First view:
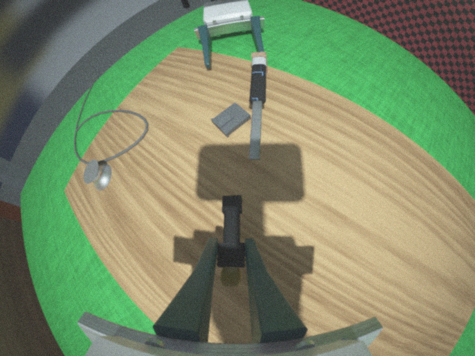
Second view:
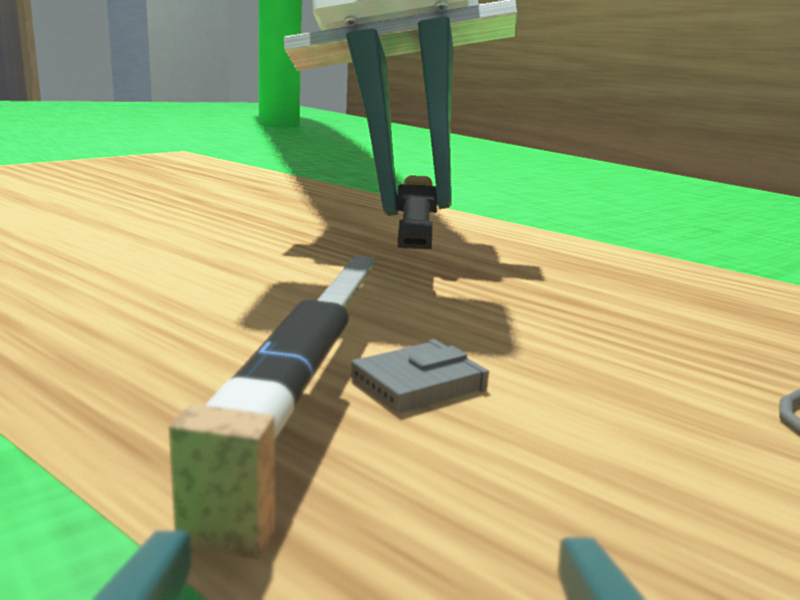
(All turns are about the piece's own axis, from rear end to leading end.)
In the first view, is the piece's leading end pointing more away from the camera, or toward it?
Away
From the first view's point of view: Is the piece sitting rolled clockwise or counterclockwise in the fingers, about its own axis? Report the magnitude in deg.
Counterclockwise, 11°
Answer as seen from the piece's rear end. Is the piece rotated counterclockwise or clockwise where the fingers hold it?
Counterclockwise
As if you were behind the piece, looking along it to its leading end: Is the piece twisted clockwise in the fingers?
No
